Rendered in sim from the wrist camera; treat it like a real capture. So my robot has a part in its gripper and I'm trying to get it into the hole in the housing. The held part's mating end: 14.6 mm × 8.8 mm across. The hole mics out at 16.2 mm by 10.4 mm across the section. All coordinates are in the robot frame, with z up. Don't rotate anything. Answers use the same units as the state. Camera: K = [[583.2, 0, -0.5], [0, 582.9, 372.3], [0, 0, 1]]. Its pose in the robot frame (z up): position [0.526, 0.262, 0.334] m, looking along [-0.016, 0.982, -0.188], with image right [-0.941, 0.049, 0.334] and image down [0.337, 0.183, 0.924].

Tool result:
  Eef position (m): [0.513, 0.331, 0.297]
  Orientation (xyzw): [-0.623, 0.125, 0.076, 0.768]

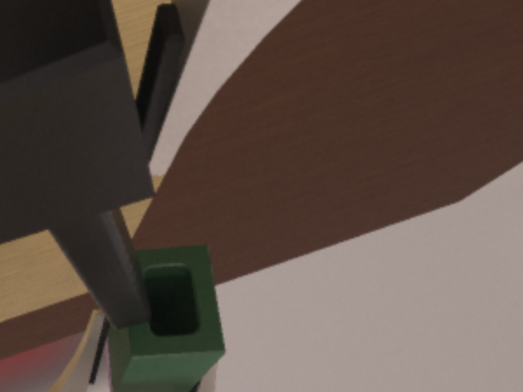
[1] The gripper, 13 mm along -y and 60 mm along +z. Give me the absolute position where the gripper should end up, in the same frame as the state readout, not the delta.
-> [0.513, 0.318, 0.357]
